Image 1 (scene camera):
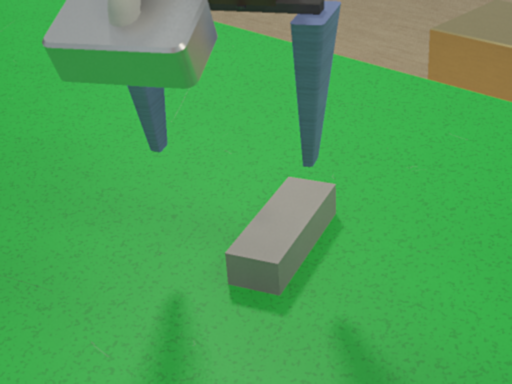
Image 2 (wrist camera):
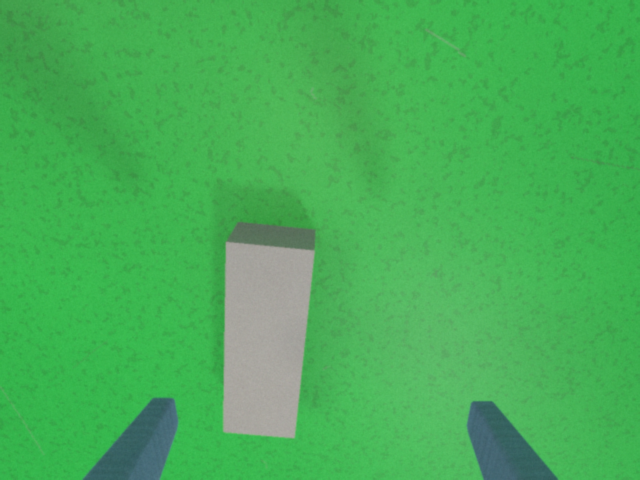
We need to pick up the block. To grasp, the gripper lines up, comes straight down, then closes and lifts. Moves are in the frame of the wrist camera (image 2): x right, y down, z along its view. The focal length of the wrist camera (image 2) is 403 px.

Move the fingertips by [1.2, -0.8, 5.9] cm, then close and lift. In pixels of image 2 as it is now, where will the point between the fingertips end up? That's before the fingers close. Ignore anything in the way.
[348, 339]

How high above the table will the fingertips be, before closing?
1.4 cm

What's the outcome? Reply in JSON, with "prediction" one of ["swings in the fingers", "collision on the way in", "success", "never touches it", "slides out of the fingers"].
{"prediction": "collision on the way in"}
